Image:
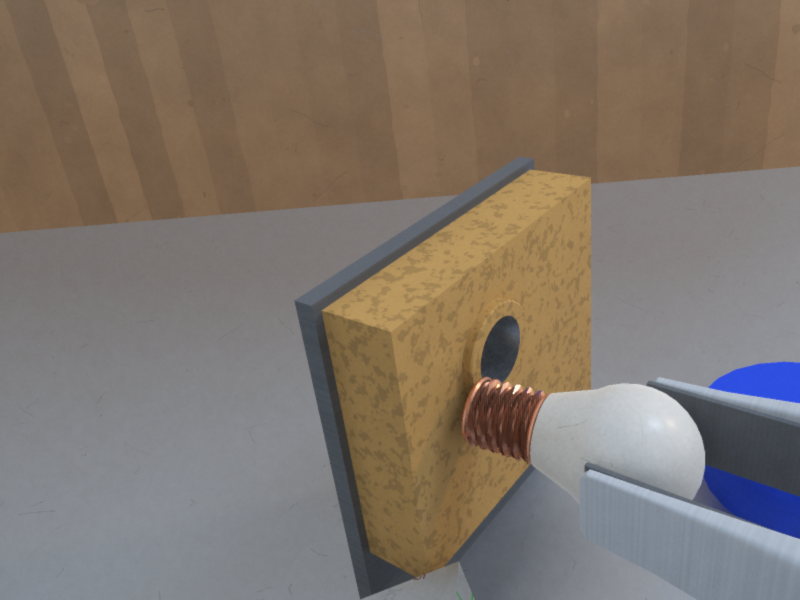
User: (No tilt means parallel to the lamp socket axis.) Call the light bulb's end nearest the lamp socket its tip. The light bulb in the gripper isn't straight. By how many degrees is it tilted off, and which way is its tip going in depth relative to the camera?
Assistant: 7°, tip toward the camera
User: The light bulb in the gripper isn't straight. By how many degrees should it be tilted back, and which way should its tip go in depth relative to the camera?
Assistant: 7°, tip away from the camera
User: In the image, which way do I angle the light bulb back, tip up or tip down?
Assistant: Tip up
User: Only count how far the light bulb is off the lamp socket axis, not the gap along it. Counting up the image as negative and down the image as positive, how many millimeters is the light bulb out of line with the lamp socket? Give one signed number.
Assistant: +15.0 mm
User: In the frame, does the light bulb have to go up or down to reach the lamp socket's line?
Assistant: It has to go up in the frame.
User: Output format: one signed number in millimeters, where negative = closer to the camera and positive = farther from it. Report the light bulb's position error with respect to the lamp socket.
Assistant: -5.3
